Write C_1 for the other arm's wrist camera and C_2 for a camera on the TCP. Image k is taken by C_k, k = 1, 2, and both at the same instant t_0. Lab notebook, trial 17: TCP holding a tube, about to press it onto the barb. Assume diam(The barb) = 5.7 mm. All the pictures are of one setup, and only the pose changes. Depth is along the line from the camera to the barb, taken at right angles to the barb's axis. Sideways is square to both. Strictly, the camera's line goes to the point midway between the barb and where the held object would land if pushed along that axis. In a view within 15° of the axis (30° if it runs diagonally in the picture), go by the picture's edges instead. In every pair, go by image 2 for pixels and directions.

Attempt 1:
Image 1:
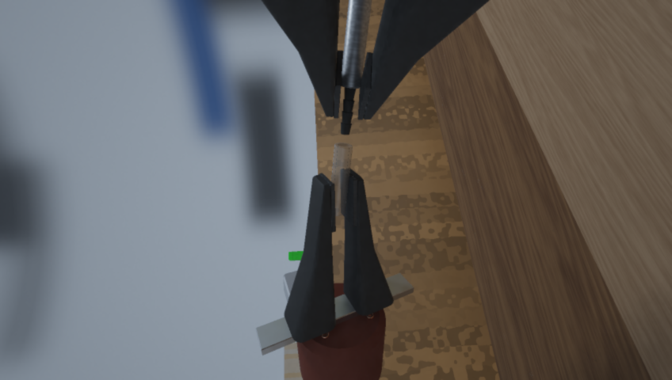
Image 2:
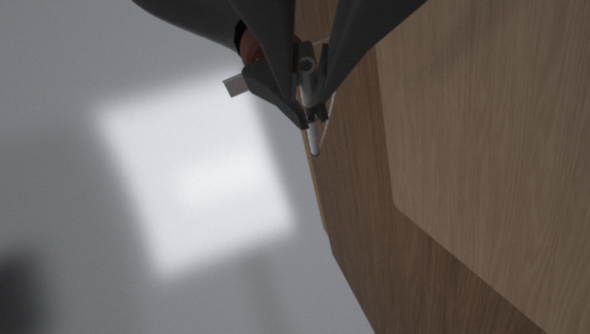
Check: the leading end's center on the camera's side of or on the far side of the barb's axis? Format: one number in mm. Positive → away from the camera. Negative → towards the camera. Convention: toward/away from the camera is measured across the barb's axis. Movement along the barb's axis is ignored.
-0.2
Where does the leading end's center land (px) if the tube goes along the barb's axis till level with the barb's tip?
[309, 104]

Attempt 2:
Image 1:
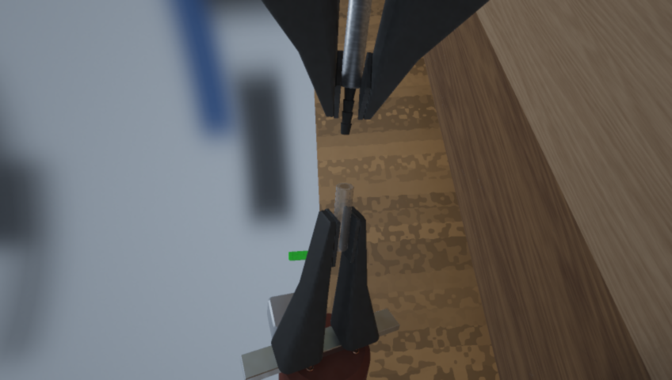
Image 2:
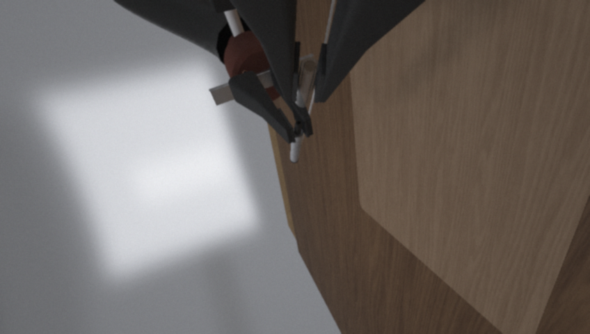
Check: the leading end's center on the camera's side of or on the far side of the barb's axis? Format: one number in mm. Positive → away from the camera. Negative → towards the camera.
4.9
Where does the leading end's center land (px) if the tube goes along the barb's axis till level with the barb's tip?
[300, 116]

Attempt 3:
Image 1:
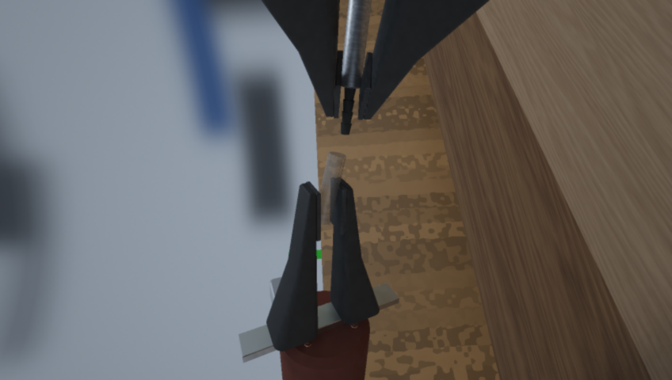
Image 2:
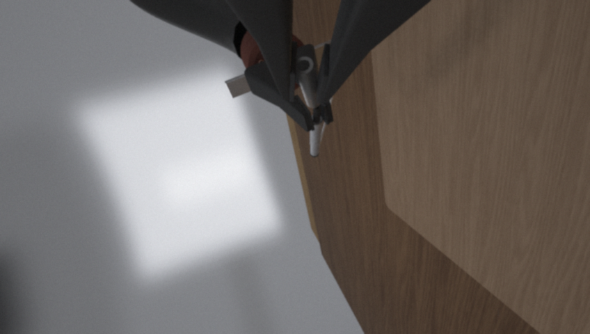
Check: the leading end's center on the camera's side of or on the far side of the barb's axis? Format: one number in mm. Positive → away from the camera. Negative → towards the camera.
-1.2
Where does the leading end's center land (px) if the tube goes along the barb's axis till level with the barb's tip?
[313, 108]

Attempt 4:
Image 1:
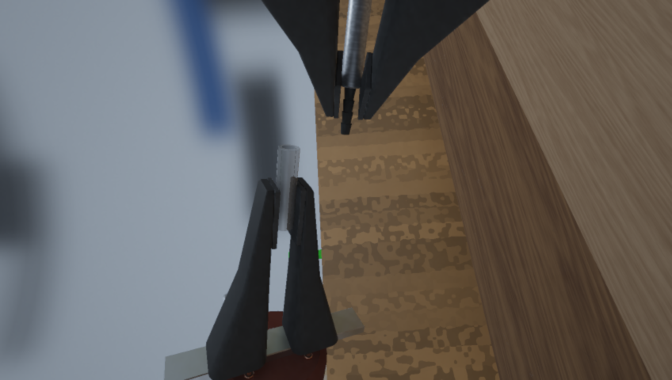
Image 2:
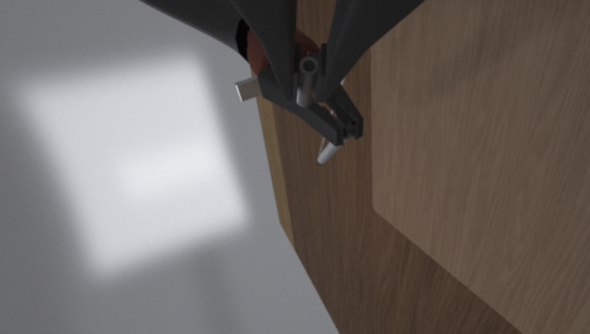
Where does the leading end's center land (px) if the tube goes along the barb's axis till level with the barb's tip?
[303, 102]

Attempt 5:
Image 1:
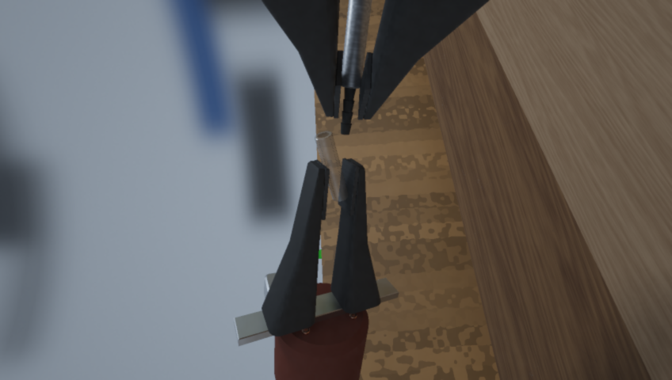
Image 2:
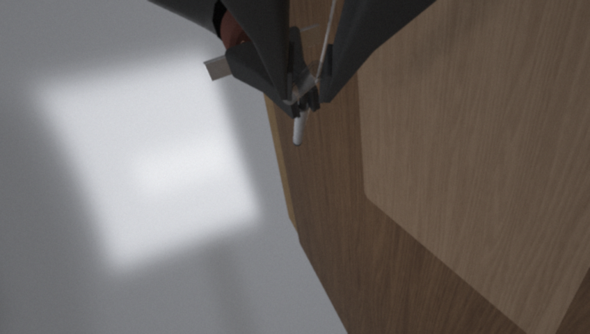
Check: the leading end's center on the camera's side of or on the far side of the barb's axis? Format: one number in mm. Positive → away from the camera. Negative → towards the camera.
-5.1
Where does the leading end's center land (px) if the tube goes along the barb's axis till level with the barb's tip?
[288, 98]
